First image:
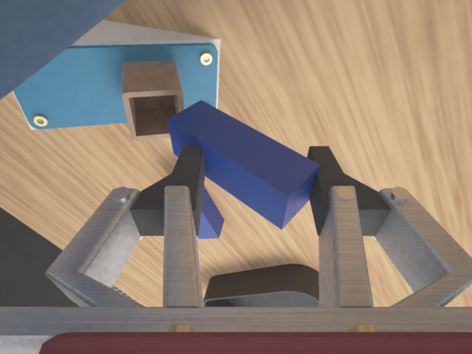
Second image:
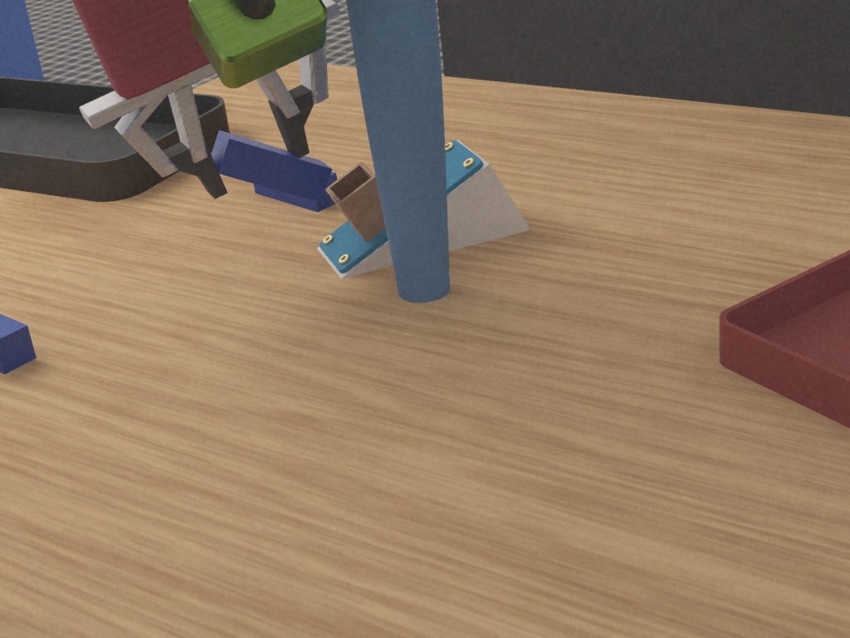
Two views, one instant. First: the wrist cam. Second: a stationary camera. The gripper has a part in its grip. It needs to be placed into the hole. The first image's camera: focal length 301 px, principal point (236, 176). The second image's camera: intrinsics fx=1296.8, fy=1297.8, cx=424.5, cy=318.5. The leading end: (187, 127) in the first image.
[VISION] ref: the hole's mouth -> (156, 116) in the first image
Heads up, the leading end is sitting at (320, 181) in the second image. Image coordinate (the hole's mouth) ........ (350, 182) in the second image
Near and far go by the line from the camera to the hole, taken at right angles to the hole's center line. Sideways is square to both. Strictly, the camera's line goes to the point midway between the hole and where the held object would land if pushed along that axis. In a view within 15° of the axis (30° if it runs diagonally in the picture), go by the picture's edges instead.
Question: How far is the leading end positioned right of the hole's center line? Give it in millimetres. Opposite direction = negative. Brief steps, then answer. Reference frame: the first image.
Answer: Leading end at (187, 127), hole at (156, 116)
Gap along the axis ≈ 10.5 mm
Pushed straight in, it lands at (183, 112)
Its miss has a component of 27.9 px right
Scale that way ≈ 2.52 px/mm
Offset = 27.9 / 2.52 = 11.1 mm
So: 11.1
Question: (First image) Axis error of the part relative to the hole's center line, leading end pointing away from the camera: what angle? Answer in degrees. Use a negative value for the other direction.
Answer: 0
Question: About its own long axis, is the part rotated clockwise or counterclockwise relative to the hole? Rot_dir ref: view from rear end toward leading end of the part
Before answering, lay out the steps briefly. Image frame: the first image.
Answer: Across its leading end, its midline runs from (170, 137) to (202, 117)
Matched to the hole, that would run from (170, 136) to (202, 119)
So it's rolled about 4° counterclockwise
So: Counterclockwise
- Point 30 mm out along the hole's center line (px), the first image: (162, 167)
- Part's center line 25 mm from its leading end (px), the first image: (235, 157)
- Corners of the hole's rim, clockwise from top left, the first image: (128, 97), (177, 94), (180, 132), (136, 136)
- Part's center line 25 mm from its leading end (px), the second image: (272, 167)
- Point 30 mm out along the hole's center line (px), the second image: (315, 134)
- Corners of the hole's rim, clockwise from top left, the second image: (329, 188), (359, 165), (371, 176), (341, 200)
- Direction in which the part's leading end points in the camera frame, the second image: [0.85, 0.20, 0.49]
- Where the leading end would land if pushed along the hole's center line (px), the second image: (332, 197)
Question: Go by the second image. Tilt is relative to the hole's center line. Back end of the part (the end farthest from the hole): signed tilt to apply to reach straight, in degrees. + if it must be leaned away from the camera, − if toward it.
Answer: 4°
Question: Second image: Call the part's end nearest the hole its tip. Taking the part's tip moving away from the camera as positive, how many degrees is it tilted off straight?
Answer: 4°
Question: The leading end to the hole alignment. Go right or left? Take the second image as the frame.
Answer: Right
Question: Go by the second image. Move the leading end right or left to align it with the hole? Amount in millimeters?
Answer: 11.0 mm right
